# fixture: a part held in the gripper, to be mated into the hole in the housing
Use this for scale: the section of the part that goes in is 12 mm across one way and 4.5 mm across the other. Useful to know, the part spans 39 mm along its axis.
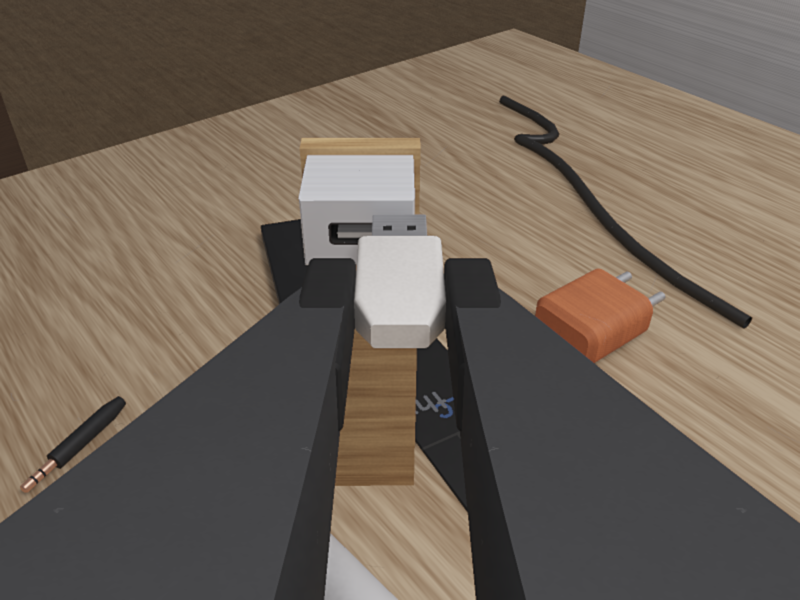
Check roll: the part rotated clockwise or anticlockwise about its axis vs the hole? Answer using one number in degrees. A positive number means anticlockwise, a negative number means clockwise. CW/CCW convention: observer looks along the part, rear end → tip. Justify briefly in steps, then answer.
Across its tip, its midline runs from (372, 222) to (425, 222)
Matched to the hole, that would run from (372, 222) to (425, 222)
So it's rolled about 0°
So: 0

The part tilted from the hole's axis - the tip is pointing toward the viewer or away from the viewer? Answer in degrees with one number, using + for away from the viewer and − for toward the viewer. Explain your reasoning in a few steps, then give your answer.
If it were straight, the part would be seen about 33° from end-on
It's seen about 33° from end-on
Its rear end leans 33 - 33 = 0°
So: 0

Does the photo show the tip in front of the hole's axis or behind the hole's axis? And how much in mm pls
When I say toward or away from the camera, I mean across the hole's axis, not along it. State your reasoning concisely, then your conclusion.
Tip at (399, 222), hole at (358, 233)
Gap along the axis ≈ 1.8 mm
Pushed straight in, it lands at (399, 218)
Its miss has a component of 16.9 px toward the viewer
Scale that way ≈ 3.65 px/mm
Offset = 16.9 / 3.65 = 4.6 mm
So: 4.6 mm in front

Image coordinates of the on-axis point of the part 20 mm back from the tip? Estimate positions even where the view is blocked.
(399, 275)

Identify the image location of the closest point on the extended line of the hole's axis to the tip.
(357, 237)

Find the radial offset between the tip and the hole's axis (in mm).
10.4
